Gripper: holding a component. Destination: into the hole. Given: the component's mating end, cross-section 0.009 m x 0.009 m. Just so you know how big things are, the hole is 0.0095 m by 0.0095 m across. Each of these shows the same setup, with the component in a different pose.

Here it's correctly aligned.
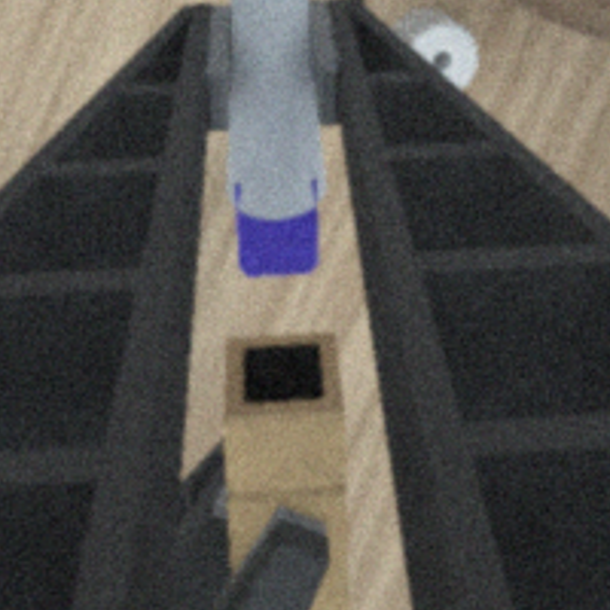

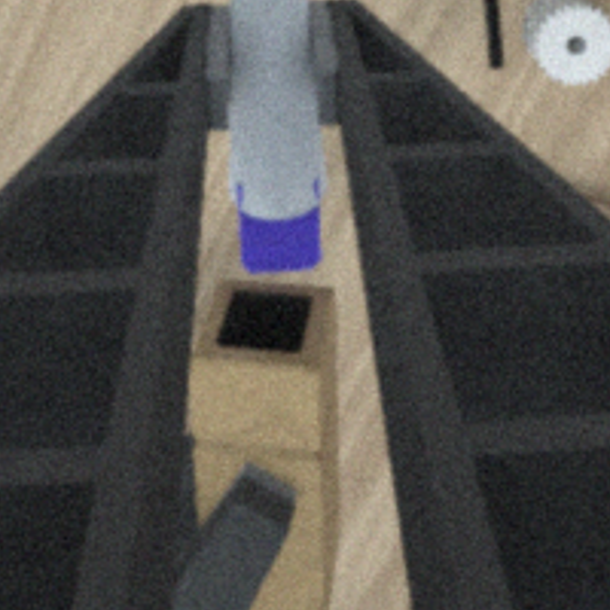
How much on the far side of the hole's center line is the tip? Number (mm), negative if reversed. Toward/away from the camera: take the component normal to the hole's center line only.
7.5
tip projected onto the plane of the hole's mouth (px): (282, 276)

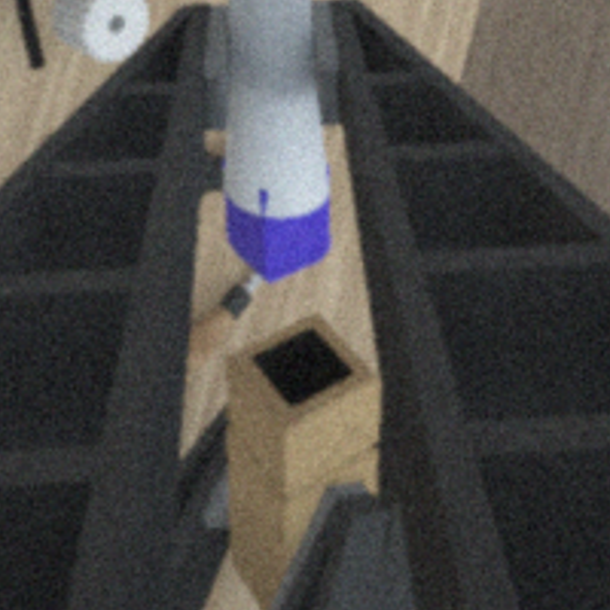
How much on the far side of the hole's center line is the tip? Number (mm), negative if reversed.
-2.0
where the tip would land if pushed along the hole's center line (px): (278, 378)

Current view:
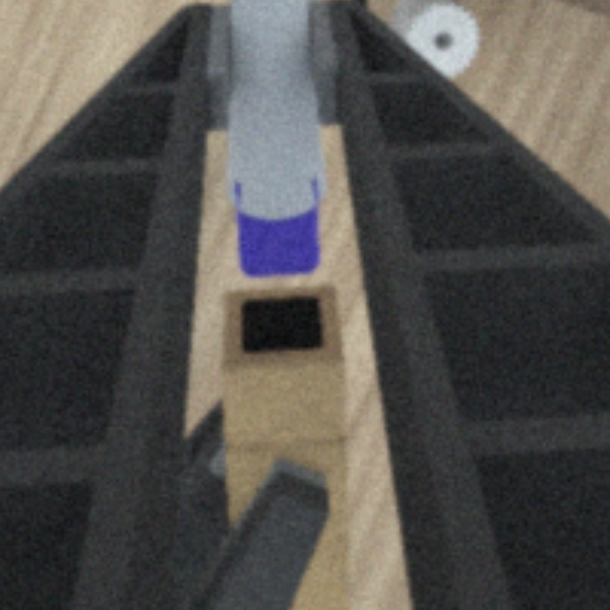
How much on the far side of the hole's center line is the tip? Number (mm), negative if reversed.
0.0
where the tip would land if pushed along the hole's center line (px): (281, 323)

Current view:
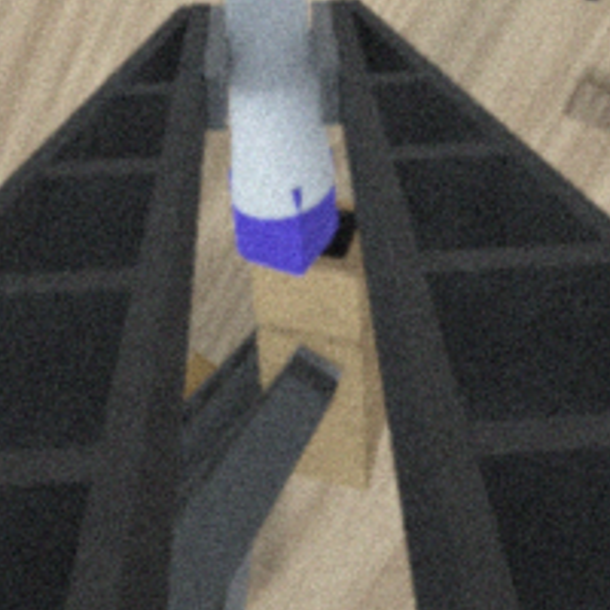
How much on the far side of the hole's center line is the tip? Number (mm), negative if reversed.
-10.5
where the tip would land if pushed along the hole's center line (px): (292, 290)

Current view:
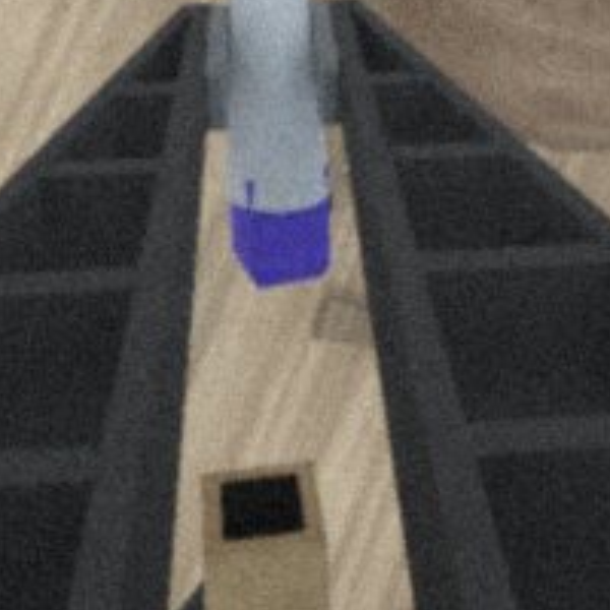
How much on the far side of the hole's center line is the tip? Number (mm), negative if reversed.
-2.1
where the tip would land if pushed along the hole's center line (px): (292, 516)

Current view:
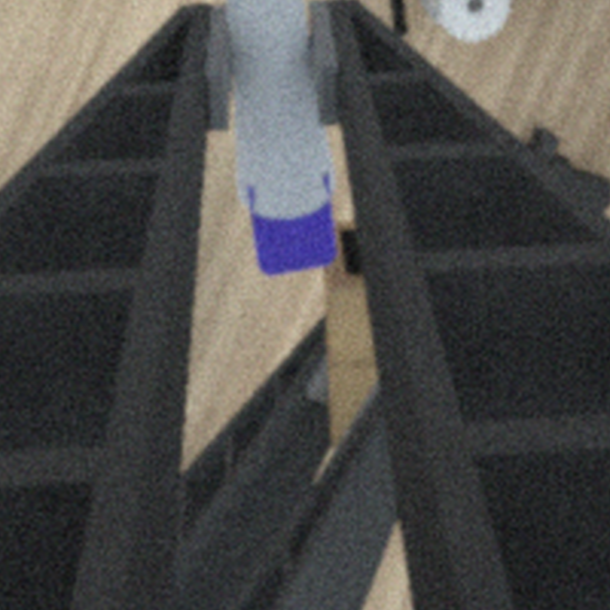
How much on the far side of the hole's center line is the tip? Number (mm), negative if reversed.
-7.0
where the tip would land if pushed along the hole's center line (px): (296, 289)
